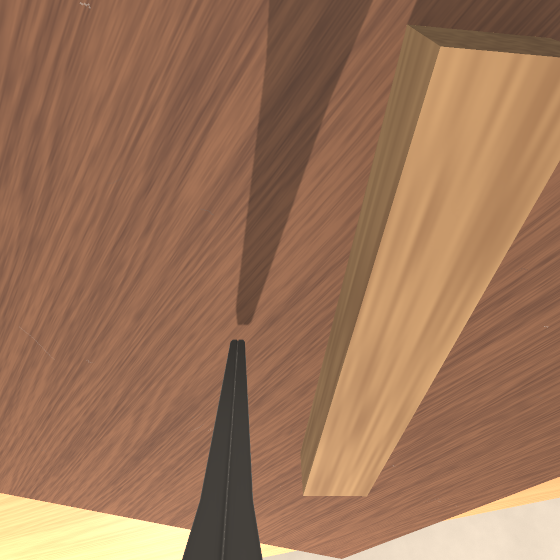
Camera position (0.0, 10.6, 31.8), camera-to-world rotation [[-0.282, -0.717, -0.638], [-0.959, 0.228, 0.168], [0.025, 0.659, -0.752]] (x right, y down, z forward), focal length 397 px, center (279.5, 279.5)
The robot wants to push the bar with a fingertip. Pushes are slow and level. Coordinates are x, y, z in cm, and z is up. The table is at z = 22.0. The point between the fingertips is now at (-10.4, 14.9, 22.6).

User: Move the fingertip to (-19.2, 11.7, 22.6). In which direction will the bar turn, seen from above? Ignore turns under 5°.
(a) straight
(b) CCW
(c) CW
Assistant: b

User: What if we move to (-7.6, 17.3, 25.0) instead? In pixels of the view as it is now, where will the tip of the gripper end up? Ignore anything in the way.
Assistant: (119, 370)

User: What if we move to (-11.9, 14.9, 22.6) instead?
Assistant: (251, 369)

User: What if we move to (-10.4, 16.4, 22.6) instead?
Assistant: (201, 353)

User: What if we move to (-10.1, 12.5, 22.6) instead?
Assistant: (303, 327)
